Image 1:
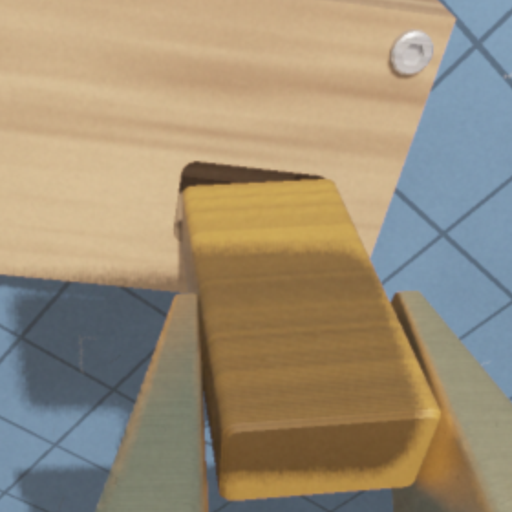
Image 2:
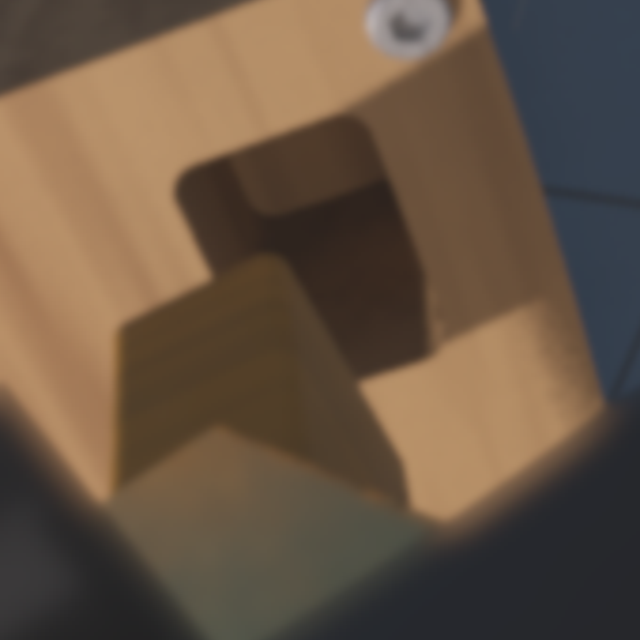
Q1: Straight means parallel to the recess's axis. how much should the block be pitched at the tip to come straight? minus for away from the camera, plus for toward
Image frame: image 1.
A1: -5°
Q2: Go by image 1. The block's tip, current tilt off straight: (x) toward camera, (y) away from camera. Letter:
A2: x
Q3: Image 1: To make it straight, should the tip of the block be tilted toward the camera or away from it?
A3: The tip should be tilted 5° away from the camera.
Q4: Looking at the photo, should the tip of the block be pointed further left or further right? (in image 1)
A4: It should be pointed further right.
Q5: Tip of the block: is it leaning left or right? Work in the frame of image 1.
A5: Left.
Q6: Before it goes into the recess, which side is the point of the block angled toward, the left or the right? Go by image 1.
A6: It's angled toward the left.
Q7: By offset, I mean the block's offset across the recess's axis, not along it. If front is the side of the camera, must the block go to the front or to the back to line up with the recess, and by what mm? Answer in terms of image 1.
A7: To the back, 5.6 mm.
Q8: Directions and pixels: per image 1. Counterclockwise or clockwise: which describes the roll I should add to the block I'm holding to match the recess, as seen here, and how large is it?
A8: Clockwise, 8°.
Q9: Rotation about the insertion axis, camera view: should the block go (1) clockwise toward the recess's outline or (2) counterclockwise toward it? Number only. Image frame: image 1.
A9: 1
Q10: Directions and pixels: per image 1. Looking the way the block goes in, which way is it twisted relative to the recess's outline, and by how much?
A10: Counterclockwise, 8°
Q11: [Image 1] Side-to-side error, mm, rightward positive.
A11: 0.9 mm
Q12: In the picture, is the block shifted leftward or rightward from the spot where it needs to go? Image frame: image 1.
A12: It's shifted rightward.
